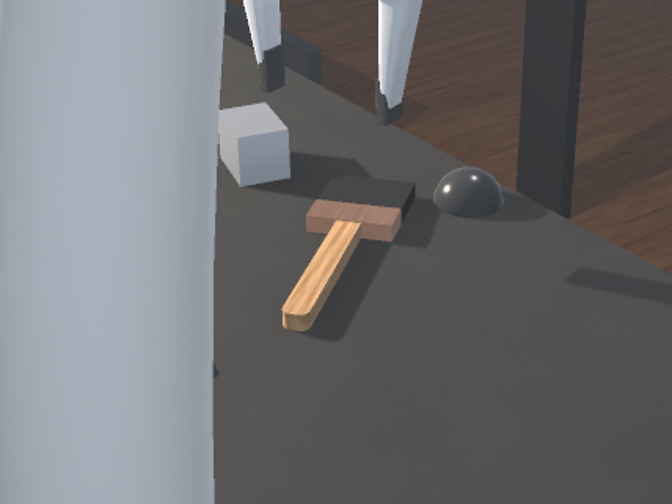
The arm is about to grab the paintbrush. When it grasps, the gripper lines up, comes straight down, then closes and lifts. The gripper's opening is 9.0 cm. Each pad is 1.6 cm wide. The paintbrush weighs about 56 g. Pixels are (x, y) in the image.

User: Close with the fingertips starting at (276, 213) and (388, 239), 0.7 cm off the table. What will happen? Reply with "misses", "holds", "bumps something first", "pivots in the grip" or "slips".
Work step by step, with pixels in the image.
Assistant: Way in: clear.
The fingers overlap it by 0.6 cm from their tips.
Width at the pads: 4.4 cm
Once gripped, the pads press on it about 15° from head-on.
Weight: about 56 g
Center of mass: (348, 229), 0.6 cm horizontally from the middle of where it's gripped
The pads can hold that.
Answer: holds
